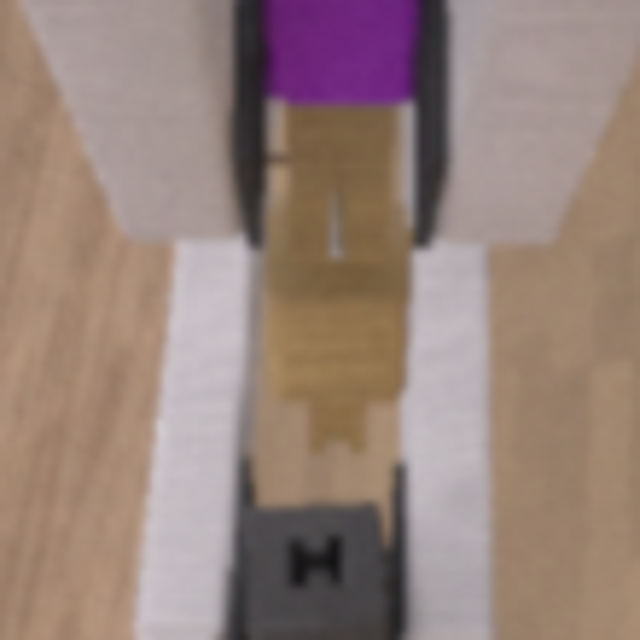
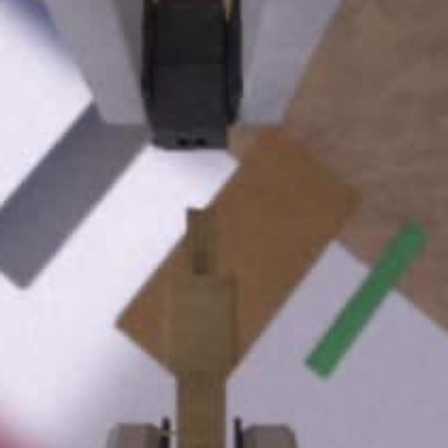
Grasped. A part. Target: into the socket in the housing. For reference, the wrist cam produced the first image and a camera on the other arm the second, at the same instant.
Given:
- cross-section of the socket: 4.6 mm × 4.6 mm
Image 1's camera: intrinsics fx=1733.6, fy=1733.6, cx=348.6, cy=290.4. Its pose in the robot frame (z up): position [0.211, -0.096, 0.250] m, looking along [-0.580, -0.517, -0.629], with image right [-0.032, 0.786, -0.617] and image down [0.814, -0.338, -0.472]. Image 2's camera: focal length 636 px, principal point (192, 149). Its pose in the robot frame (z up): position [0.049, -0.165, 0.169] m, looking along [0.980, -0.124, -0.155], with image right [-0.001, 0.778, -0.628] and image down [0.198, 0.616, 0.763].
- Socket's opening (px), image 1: (316, 561)
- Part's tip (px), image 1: (337, 431)
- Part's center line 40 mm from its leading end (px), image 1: (341, 49)
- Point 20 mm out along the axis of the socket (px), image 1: (315, 420)
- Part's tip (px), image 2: (201, 209)
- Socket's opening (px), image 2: (191, 142)
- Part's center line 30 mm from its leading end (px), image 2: (201, 429)
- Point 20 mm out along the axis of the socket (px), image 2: (191, 270)
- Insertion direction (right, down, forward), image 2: [0.00, -0.97, 0.26]
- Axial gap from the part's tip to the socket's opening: 11.5 mm
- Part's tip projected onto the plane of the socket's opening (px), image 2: (201, 133)
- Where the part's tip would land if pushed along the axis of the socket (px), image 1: (336, 510)
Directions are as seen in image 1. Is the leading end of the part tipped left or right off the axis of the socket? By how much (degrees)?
0 degrees
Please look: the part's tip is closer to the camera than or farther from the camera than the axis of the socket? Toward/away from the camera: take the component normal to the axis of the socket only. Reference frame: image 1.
Farther
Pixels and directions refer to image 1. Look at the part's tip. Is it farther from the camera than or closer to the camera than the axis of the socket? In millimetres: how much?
Farther, 4.8 mm
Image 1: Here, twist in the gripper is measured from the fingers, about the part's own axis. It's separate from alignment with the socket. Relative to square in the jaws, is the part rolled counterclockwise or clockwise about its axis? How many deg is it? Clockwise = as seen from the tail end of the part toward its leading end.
Can't tell exactly from this view: probably between 26 degrees clockwise and 4 degrees counterclockwise. A closer look or another angle would help.
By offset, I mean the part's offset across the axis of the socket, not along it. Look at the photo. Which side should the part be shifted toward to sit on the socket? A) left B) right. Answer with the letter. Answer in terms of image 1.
A
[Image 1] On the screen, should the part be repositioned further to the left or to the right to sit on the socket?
It should be repositioned further to the left.
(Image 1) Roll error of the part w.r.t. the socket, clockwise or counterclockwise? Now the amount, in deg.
Hard to tell from this view: somewhere between 30 degrees clockwise and 0 degrees. I'd look again from closer, or from another side.
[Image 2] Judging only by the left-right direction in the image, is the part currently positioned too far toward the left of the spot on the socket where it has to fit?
No
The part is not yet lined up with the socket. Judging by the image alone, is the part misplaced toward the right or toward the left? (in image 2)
Toward the right
